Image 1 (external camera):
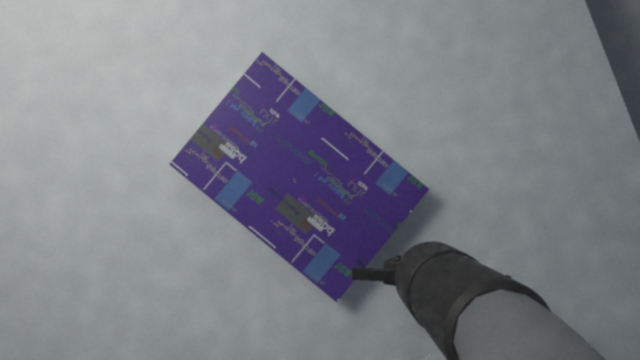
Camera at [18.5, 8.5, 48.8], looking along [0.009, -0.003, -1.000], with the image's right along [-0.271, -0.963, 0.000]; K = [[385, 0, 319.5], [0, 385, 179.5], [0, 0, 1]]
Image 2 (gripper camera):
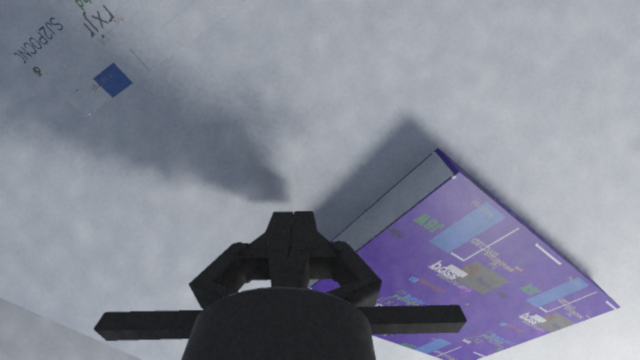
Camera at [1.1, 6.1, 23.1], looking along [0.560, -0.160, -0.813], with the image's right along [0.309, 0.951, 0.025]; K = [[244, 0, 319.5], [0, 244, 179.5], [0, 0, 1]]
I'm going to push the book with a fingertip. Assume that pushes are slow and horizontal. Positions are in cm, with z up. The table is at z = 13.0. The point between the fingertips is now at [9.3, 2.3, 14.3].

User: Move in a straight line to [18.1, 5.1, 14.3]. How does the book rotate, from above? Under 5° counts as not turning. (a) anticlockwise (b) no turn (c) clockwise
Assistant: a

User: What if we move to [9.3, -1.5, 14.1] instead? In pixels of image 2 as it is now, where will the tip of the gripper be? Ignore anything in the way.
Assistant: [228, 236]
